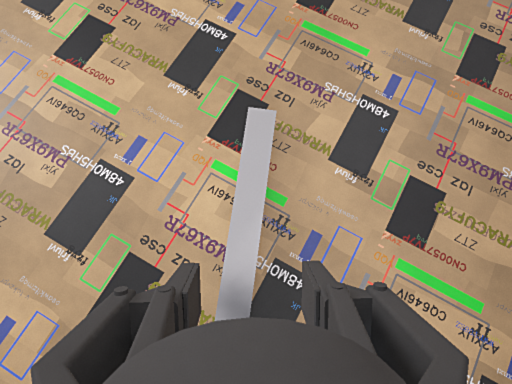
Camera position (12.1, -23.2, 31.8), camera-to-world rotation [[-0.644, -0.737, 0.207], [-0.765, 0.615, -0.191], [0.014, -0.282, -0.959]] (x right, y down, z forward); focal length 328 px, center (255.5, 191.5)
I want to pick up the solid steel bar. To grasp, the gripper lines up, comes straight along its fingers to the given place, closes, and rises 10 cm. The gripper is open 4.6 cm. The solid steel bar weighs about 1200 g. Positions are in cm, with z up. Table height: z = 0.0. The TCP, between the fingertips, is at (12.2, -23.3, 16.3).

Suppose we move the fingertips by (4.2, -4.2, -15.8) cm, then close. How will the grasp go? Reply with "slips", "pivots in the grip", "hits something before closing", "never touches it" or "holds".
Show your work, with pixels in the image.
Open fingertips: (233, 224) and (281, 223)
Their height above the table: 0.5 cm
Way in: a finger hits the solid steel bar at (226, 244).
Answer: hits something before closing

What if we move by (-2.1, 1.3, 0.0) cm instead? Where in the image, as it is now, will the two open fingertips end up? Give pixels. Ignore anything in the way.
(205, 347) and (311, 344)

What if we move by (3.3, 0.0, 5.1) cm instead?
(115, 206) and (257, 204)

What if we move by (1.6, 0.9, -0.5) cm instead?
(166, 273) and (263, 271)

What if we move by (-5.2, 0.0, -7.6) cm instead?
(267, 351) and (338, 350)
